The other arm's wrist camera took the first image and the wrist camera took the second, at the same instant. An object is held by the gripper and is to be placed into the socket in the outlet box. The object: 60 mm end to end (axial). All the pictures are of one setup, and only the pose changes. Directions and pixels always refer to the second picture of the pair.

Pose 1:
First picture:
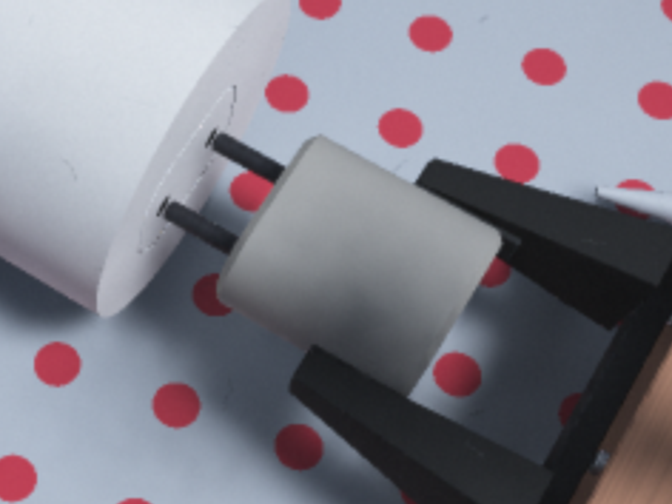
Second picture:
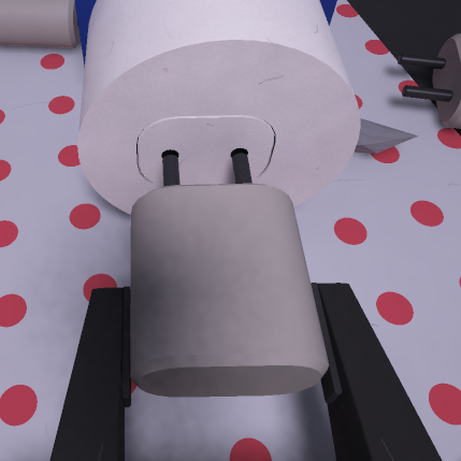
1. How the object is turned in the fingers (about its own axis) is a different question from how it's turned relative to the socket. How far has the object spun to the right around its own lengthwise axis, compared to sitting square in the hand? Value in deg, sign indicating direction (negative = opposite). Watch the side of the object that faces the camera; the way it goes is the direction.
0

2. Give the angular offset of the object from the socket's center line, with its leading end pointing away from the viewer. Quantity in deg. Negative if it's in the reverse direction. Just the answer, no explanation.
0

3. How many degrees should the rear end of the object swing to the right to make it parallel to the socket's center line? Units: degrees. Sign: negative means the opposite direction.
0

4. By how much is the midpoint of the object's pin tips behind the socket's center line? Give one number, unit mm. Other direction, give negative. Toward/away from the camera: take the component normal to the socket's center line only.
0

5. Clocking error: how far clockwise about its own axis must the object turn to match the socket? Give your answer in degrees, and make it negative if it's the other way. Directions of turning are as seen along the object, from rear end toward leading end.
0

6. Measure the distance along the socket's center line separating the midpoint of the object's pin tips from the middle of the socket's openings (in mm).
1 mm

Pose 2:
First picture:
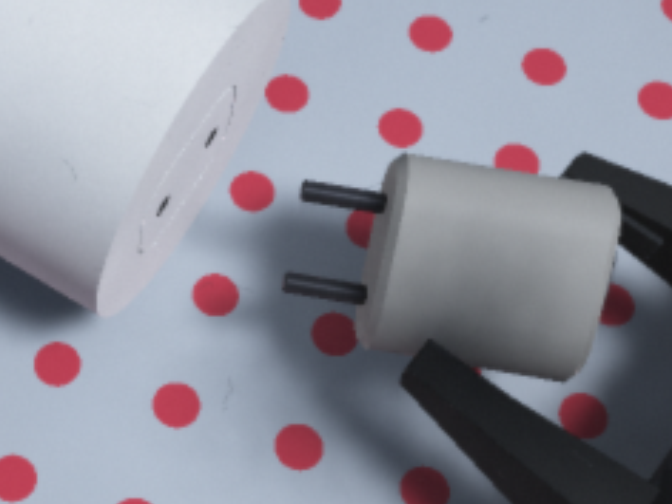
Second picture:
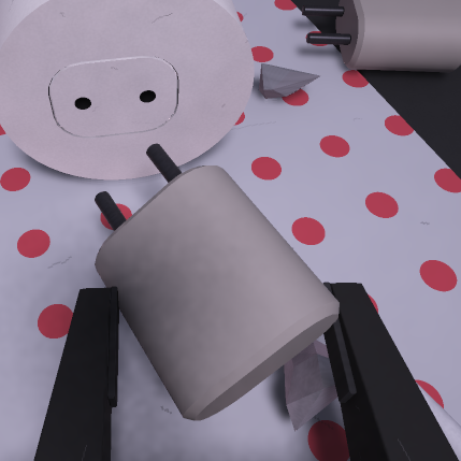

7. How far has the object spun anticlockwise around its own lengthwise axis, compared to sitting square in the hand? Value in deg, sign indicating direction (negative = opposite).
30

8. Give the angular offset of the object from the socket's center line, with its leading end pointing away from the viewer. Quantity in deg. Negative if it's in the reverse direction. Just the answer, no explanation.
-2

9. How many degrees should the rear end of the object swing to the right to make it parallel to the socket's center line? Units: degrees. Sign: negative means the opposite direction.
-23

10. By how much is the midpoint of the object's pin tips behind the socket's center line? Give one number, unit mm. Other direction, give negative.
3

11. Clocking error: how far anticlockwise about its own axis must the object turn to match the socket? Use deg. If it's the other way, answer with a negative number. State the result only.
-31

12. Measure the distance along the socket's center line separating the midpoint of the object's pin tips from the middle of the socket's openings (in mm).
25 mm

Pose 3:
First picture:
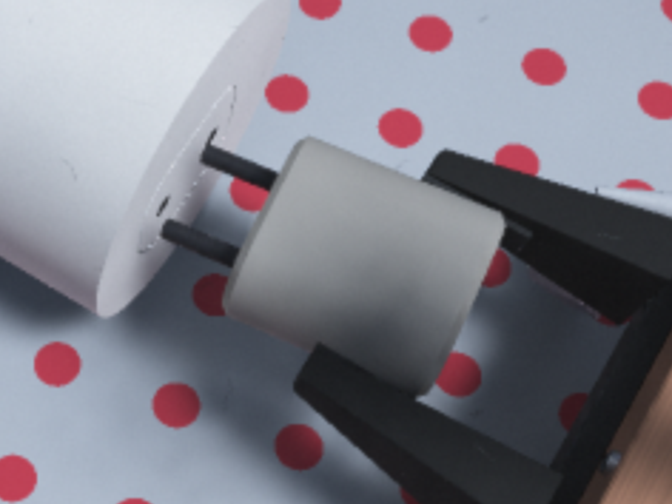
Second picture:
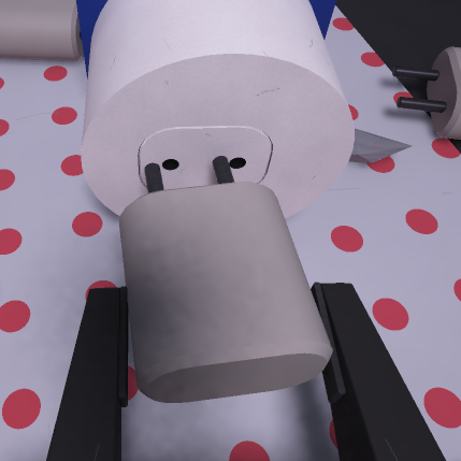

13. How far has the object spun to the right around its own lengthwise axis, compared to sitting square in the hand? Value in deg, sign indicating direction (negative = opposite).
0

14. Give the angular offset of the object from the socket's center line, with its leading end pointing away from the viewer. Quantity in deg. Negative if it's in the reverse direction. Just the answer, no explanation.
1

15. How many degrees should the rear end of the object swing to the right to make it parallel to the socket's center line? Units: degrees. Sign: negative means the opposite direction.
-6

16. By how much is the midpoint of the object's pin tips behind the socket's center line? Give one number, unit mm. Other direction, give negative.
-3

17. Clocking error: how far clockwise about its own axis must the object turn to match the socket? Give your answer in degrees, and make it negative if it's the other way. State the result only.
0

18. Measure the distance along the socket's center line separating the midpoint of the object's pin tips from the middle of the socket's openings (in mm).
2 mm

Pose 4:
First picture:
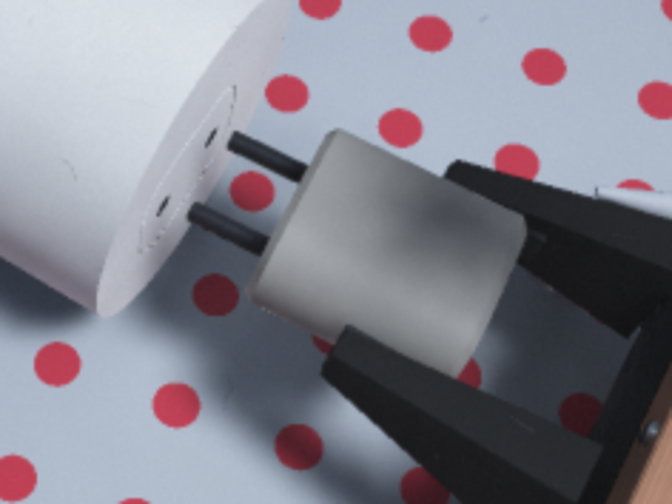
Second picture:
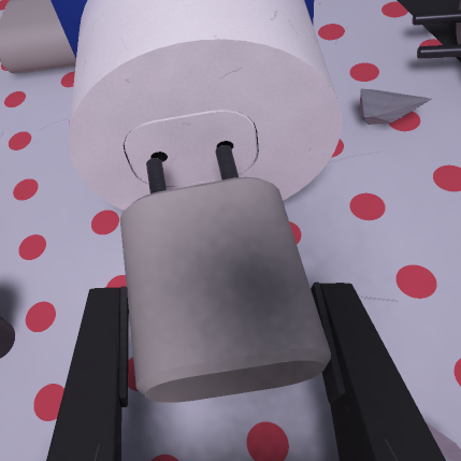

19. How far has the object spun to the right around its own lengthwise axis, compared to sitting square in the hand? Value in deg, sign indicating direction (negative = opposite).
-8

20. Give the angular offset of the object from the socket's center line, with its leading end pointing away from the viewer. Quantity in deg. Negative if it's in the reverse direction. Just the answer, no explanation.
-3

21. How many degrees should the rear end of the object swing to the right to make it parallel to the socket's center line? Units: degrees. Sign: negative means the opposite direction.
-5

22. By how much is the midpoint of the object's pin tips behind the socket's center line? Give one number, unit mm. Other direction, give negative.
-5

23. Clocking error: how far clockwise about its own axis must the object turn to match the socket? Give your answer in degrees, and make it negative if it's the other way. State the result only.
-4

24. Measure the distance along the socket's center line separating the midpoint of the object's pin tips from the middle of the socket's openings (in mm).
5 mm
